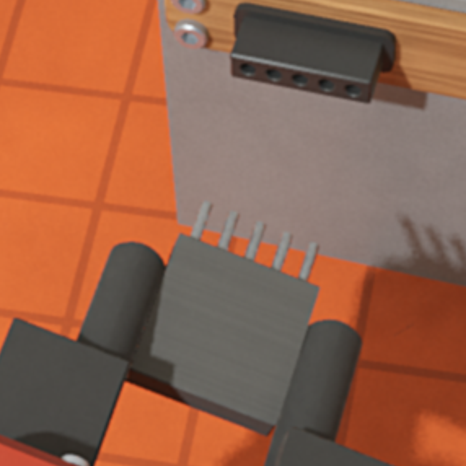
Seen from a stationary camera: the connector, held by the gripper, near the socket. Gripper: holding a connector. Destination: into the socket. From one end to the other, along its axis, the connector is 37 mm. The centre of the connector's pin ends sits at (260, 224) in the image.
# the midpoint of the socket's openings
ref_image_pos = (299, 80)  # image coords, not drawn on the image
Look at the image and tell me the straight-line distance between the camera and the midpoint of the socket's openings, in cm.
43.0 cm
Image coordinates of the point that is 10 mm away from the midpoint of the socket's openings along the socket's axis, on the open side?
(285, 121)
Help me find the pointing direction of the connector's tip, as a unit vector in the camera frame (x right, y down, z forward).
[0.32, -0.83, 0.45]
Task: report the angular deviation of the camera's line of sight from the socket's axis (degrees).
53
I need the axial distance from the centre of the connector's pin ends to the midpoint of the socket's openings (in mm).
37
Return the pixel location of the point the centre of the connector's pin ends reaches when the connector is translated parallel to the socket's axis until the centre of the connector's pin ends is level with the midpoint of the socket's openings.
(313, 67)
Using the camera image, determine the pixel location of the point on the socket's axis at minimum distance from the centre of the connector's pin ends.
(246, 236)
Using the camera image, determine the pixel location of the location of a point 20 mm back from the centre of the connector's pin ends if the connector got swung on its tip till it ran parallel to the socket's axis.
(229, 316)
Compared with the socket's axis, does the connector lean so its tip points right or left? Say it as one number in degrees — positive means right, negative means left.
0
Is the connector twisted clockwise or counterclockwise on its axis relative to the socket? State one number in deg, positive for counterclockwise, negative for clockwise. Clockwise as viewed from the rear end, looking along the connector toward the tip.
-17
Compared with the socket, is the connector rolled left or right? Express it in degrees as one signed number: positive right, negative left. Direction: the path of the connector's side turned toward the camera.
17
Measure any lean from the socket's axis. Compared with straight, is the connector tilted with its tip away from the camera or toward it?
It's tilted with its tip toward the camera.
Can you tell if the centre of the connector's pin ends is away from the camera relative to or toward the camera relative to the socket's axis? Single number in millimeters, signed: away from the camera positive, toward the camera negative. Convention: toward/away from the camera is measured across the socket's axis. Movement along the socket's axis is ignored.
-5
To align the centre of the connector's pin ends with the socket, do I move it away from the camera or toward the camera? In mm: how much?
5 mm away
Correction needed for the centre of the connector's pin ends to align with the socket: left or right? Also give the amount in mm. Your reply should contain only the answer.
2 mm left
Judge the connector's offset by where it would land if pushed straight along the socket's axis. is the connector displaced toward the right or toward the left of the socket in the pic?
toward the right
